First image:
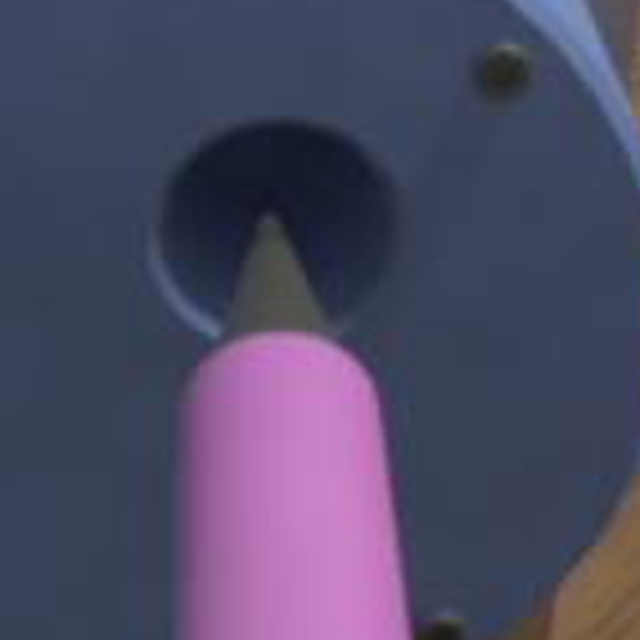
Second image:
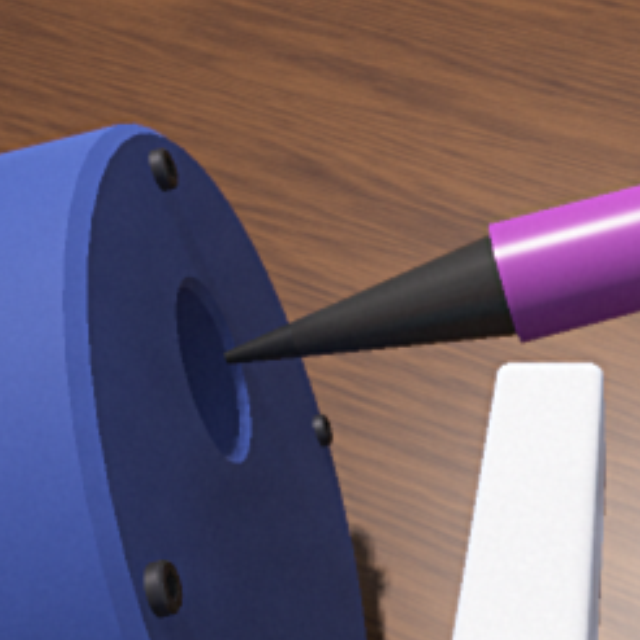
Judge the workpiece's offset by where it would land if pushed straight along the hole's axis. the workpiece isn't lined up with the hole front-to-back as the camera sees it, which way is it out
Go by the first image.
forward, toward the camera
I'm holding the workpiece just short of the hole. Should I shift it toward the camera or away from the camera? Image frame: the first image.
I should shift it away from the camera.
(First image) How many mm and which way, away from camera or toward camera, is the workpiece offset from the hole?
3.6 mm toward the camera.
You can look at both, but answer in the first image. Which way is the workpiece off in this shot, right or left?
It's off to the left.
